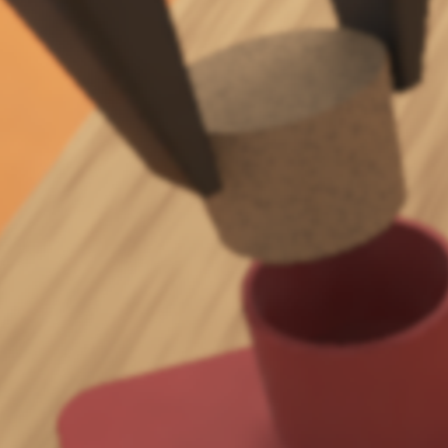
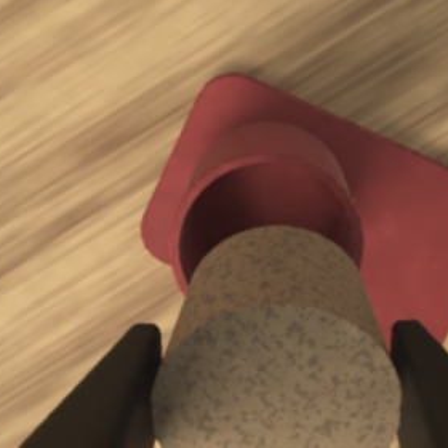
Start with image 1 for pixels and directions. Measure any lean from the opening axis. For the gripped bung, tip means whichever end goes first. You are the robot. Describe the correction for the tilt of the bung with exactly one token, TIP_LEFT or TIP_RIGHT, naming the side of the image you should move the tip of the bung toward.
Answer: TIP_LEFT
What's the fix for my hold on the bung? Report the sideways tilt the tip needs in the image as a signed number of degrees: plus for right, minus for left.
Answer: -5°
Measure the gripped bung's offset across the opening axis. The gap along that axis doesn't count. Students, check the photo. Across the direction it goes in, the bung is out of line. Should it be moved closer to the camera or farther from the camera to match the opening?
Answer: Closer
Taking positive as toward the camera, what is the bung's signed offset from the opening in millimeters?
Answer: -3 mm
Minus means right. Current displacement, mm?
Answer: 4 mm
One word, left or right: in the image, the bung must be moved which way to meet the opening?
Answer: right
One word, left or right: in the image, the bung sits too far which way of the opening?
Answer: left
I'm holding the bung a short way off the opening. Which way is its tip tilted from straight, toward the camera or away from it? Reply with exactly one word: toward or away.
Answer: toward
